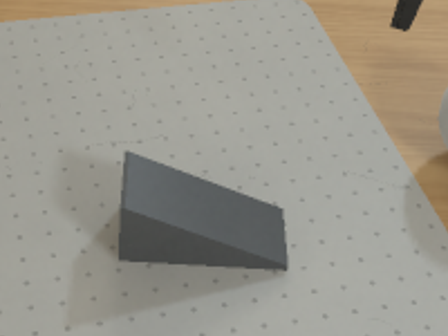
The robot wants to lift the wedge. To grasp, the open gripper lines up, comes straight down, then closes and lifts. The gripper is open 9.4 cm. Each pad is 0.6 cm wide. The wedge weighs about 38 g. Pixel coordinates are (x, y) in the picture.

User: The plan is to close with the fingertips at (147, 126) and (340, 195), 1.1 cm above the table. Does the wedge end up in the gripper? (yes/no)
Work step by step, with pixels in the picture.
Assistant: Way in: clear.
Between the pads: nothing. They close 1.7 cm to the side of it.
Answer: no
